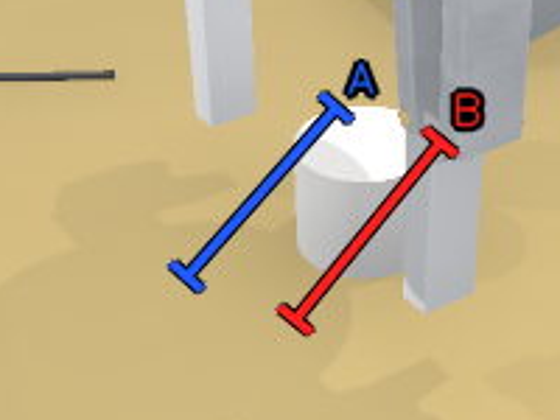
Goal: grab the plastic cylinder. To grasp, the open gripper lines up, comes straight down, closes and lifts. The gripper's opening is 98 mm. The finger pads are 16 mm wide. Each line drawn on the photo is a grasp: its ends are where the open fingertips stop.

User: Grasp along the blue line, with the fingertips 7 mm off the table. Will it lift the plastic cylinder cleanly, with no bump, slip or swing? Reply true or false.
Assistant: false
